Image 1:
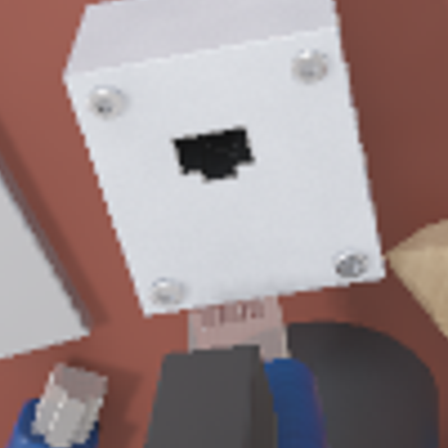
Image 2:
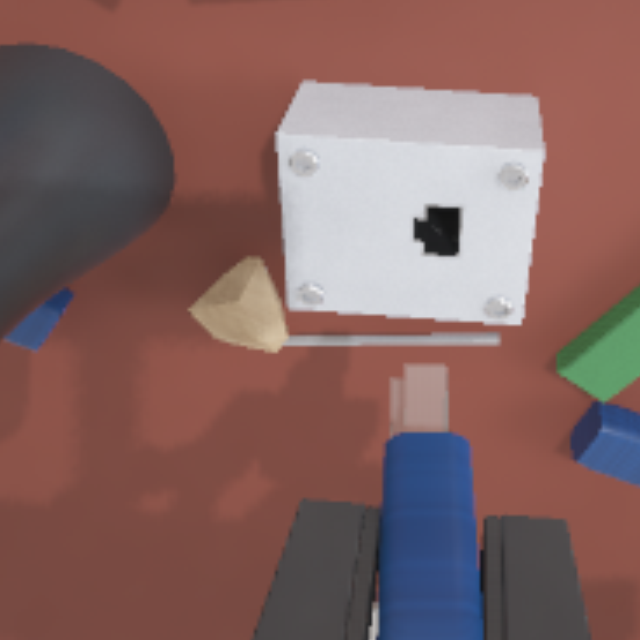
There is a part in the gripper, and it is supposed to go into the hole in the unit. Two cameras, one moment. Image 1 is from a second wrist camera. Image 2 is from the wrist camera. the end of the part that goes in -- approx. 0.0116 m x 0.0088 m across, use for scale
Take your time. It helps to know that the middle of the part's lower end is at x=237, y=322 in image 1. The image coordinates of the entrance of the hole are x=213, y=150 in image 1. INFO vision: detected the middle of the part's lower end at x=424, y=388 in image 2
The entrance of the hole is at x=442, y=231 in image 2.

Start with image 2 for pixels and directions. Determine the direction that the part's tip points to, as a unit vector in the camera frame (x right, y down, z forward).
[-0.02, -0.56, 0.83]
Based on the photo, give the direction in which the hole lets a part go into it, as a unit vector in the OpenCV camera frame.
[0.06, -0.50, 0.86]
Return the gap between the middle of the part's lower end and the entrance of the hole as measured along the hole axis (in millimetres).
39 mm
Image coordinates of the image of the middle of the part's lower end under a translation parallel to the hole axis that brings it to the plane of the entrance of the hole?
x=437, y=249
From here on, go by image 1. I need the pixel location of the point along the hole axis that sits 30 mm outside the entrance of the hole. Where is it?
x=205, y=276
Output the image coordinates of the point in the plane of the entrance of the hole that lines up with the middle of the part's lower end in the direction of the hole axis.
x=240, y=149
